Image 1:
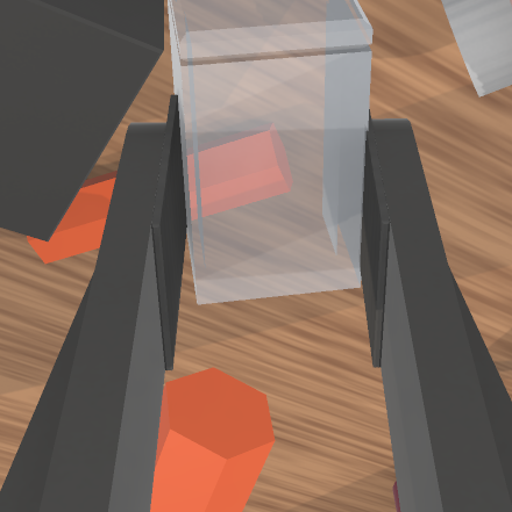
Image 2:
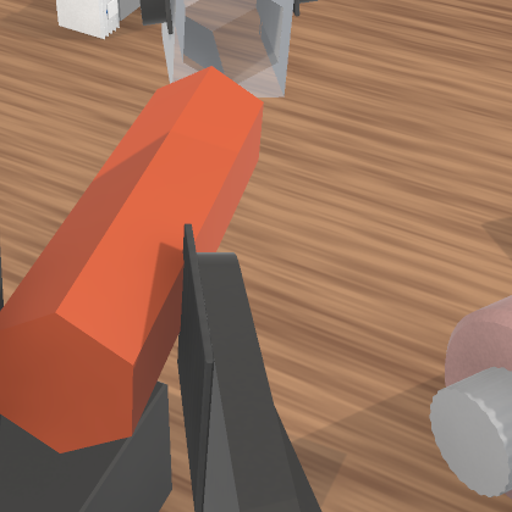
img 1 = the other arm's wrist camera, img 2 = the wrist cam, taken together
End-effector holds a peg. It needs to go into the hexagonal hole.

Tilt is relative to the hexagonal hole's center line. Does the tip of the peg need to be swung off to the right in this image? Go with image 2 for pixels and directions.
No.
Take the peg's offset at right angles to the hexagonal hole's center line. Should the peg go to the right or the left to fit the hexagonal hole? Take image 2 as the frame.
It should go to the right.
